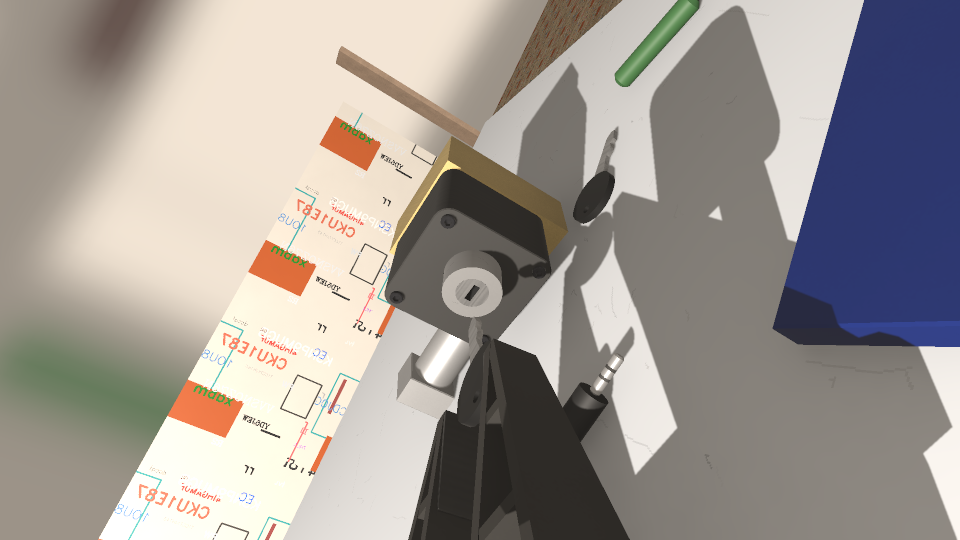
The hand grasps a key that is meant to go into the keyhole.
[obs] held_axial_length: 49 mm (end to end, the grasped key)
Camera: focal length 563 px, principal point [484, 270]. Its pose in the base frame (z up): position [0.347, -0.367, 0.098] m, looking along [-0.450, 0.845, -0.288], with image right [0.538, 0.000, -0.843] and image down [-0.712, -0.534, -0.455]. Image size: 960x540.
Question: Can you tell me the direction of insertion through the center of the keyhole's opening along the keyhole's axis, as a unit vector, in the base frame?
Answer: [0.00, 1.00, 0.00]
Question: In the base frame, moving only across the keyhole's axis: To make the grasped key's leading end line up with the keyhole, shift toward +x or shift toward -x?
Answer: -x
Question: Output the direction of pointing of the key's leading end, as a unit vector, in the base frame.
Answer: [-0.15, 0.99, -0.03]
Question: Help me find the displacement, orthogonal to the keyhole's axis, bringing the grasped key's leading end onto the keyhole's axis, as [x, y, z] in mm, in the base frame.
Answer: [-2.9, 0.0, -0.1]
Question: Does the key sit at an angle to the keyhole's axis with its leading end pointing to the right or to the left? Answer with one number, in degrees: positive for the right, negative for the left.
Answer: -3
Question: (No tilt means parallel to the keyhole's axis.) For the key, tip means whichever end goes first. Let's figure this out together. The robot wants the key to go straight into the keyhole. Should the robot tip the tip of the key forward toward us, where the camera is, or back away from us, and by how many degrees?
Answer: Forward toward us, 9 degrees.
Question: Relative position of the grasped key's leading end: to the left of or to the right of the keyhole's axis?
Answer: Right
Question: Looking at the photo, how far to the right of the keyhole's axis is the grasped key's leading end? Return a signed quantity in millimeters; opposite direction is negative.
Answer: 1
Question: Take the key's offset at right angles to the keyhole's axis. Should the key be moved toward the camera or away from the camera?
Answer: away from the camera
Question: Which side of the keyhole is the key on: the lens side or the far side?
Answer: the lens side
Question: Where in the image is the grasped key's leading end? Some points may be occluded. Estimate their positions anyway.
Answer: [475, 319]
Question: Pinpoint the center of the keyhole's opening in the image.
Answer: [472, 293]
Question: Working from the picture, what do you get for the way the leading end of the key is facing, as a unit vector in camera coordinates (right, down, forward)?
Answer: [-0.05, -0.40, 0.91]
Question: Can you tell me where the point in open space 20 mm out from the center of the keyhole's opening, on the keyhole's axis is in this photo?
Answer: [471, 325]
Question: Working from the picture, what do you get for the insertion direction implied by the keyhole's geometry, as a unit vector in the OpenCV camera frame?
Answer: [0.00, -0.53, 0.85]
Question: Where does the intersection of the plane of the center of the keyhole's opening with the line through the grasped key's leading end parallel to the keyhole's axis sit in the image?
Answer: [475, 287]
